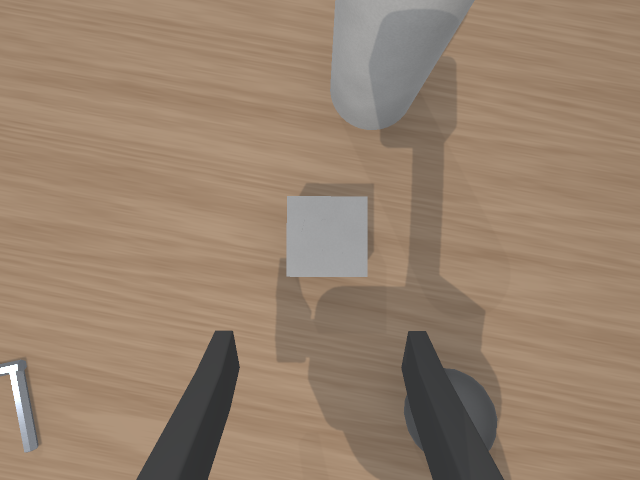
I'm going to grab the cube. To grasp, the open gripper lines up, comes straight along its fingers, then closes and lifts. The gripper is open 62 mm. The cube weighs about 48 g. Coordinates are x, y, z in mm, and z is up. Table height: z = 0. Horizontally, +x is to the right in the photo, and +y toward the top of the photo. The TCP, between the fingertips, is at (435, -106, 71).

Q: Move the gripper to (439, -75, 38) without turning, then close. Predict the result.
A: It's held firmly, and lifts cleanly.

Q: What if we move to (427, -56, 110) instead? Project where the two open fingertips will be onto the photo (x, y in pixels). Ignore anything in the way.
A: (173, 197) and (406, 197)
